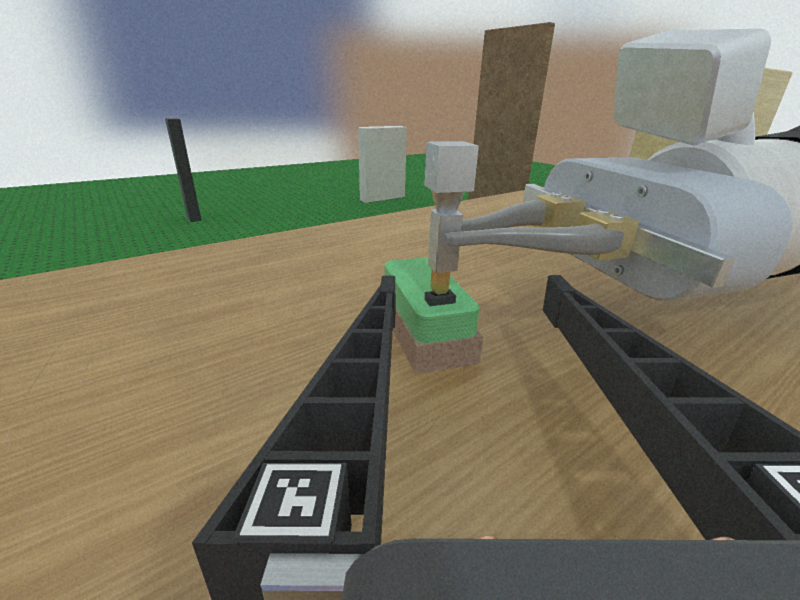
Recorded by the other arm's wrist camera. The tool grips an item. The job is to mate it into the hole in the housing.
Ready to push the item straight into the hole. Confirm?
Yes. It's lined up and straight, so slide it straight in.
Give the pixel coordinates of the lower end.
(440, 293)
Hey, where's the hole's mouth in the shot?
(440, 293)
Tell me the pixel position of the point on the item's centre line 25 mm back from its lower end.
(444, 242)
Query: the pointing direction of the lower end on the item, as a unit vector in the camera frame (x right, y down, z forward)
[-0.02, 0.89, 0.46]
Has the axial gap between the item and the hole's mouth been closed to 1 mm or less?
Yes
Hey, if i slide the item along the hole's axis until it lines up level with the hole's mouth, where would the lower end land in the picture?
(440, 293)
